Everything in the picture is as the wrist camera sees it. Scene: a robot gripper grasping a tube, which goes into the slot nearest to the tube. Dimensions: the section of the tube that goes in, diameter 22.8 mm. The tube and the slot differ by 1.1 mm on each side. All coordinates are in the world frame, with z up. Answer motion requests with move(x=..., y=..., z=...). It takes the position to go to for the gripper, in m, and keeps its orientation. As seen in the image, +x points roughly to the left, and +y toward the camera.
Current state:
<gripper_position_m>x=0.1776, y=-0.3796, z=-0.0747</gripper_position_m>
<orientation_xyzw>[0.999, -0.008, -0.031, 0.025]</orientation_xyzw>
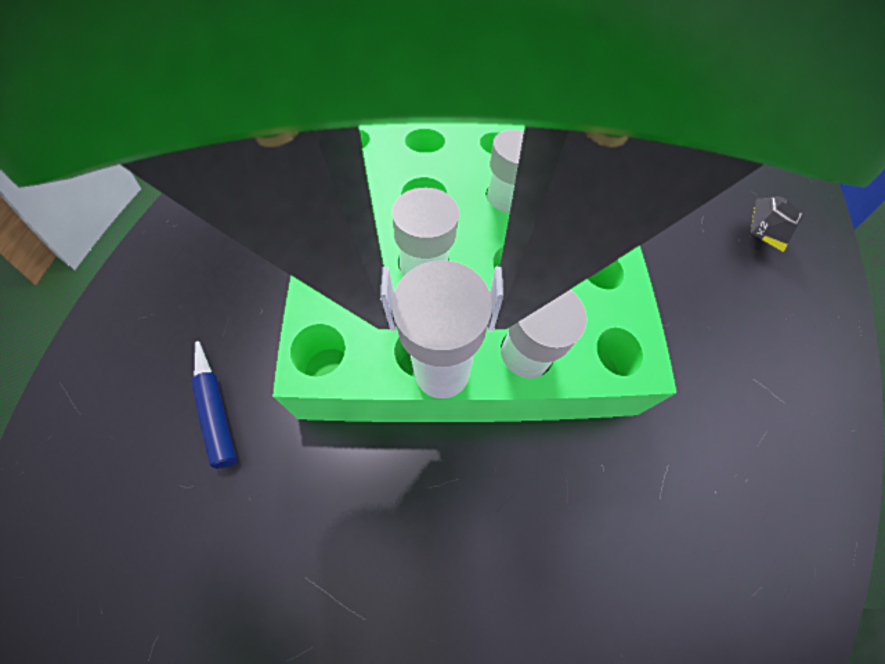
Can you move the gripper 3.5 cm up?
move(x=0.1776, y=-0.3796, z=-0.0397)

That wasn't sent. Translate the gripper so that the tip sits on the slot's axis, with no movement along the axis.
move(x=0.1855, y=-0.3896, z=-0.0747)
